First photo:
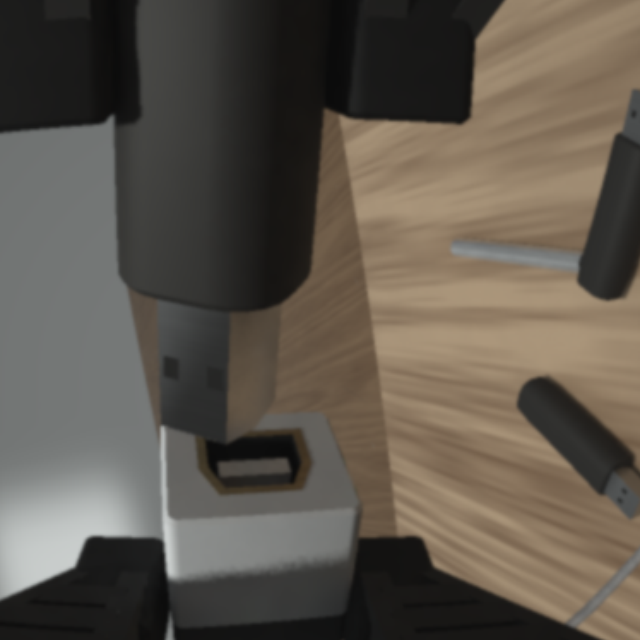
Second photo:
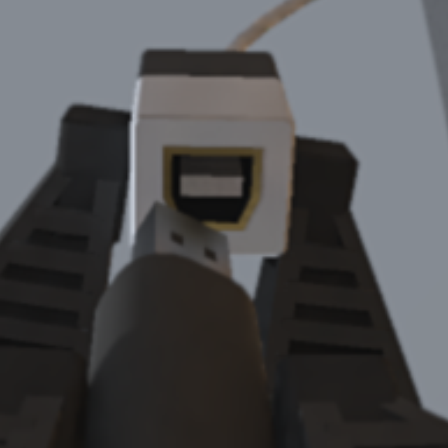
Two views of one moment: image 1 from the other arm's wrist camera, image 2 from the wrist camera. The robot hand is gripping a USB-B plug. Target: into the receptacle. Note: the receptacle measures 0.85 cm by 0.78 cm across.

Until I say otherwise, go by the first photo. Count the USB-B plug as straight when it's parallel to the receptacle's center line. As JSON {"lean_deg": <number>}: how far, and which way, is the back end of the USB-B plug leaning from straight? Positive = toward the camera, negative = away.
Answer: {"lean_deg": 2.1}
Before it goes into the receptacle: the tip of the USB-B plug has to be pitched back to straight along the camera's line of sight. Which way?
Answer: Toward the lens
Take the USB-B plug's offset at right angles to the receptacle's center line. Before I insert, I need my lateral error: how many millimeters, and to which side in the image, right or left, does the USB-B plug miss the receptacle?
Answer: 4 mm, left
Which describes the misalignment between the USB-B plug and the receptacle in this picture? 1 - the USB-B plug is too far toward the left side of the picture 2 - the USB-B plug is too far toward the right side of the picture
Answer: 1
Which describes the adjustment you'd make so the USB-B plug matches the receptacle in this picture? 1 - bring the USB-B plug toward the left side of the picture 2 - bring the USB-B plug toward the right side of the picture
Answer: 2
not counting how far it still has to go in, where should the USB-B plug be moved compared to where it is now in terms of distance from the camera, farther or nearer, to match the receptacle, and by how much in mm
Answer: farther, 3 mm
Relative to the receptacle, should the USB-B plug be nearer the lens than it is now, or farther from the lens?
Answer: Farther
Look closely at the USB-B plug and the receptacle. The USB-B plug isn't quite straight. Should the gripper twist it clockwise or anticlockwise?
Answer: anticlockwise
